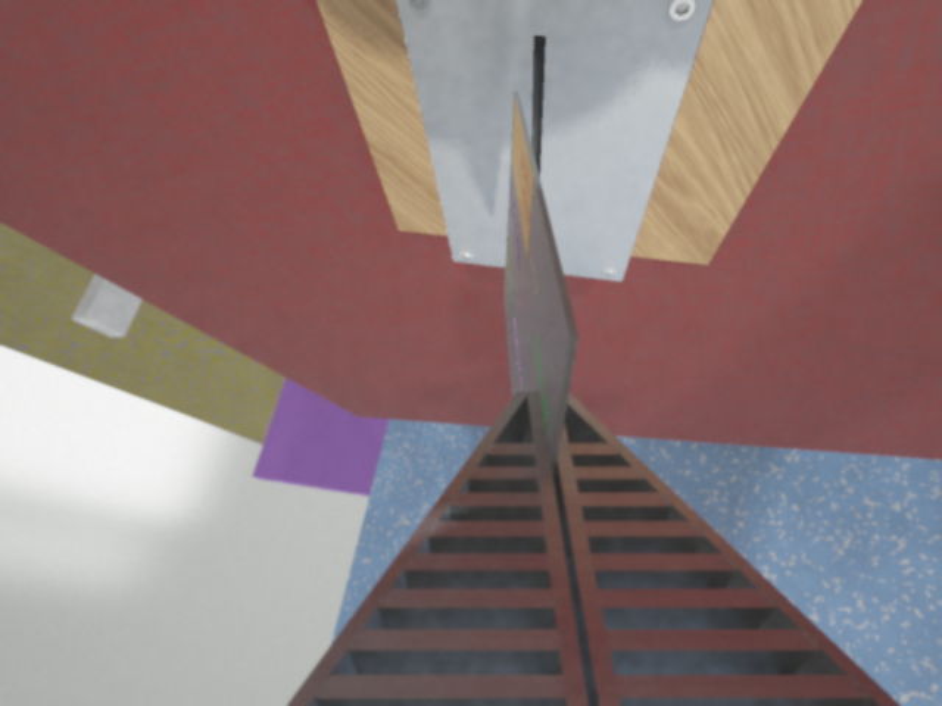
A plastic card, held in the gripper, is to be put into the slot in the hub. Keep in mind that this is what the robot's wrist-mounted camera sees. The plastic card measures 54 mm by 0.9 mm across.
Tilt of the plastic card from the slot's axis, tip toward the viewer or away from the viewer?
Away
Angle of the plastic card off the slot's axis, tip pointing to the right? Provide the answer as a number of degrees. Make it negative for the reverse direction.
-9
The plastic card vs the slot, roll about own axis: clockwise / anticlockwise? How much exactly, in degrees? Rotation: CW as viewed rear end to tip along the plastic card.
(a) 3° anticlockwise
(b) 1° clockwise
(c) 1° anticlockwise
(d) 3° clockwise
d
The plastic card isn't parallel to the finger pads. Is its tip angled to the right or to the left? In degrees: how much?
0°
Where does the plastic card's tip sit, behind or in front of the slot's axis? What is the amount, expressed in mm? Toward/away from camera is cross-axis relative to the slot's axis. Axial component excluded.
Behind, 4.5 mm
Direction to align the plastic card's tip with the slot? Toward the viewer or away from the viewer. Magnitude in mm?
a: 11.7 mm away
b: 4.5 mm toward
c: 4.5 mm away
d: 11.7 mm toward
b
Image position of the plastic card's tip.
[509, 206]
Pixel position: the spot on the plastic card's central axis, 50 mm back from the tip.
[525, 328]
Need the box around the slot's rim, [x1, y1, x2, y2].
[530, 35, 546, 207]
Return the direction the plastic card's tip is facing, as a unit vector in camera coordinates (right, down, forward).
[0.00, -0.65, 0.76]
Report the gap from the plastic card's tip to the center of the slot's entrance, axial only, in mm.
19.3 mm
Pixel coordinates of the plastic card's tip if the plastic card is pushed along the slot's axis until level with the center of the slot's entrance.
[521, 147]
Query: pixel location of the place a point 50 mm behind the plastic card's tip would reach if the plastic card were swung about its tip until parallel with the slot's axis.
[471, 391]
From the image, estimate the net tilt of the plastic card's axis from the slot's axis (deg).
29°
